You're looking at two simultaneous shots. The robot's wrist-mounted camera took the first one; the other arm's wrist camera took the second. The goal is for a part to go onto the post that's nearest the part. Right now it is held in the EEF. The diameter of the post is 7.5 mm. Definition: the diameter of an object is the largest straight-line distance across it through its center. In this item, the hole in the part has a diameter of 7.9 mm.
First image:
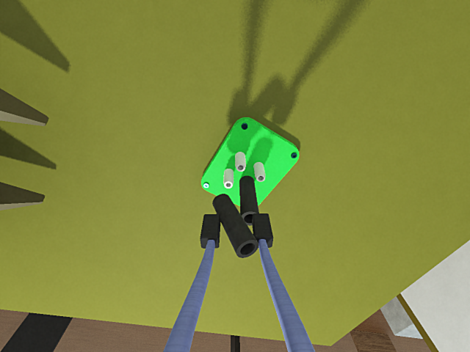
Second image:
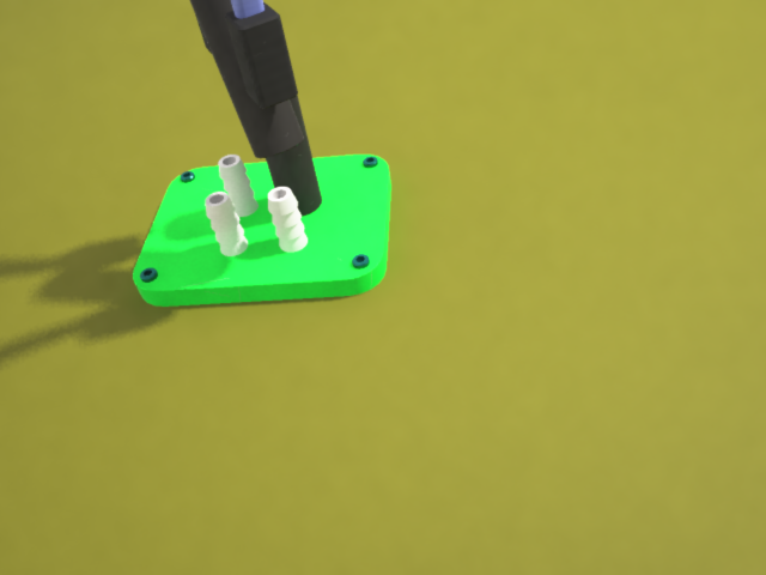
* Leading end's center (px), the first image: [221, 201]
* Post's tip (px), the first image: [228, 185]
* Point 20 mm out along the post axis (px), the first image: [227, 203]
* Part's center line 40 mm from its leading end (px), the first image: [247, 248]
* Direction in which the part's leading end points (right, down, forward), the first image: [-0.37, -0.48, 0.79]
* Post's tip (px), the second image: [279, 194]
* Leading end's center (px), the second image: [280, 148]
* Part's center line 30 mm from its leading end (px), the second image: [227, 16]
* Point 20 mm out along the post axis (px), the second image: [259, 124]
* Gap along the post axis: 15.0 mm
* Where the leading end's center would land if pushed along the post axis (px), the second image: [294, 199]
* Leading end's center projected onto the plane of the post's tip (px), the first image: [222, 187]
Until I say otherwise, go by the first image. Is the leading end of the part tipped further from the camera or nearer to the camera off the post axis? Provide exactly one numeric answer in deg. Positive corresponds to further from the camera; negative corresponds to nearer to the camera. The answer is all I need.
+3
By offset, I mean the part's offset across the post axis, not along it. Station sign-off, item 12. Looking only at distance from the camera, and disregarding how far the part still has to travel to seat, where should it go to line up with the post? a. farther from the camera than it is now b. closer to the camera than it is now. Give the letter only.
b
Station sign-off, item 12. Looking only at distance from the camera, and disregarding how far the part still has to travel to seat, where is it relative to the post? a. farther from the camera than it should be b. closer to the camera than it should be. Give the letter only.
a
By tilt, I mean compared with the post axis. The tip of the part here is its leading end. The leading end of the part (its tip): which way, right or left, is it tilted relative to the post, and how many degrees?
Left, 21°
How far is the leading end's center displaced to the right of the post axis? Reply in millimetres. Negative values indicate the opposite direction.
-4.2
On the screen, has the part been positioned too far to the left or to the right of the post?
It has been positioned too far to the left.
